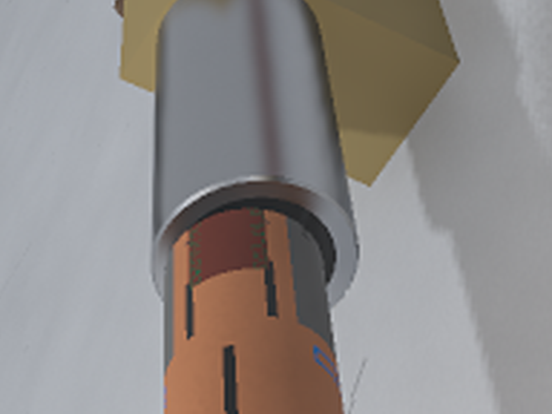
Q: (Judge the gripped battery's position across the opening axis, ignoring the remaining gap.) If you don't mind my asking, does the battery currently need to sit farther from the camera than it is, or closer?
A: farther

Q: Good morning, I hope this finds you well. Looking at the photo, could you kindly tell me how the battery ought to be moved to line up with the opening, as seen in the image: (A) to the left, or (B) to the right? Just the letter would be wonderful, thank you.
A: B

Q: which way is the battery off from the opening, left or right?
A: left

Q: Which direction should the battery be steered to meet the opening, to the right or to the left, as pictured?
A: It should be steered to the right.
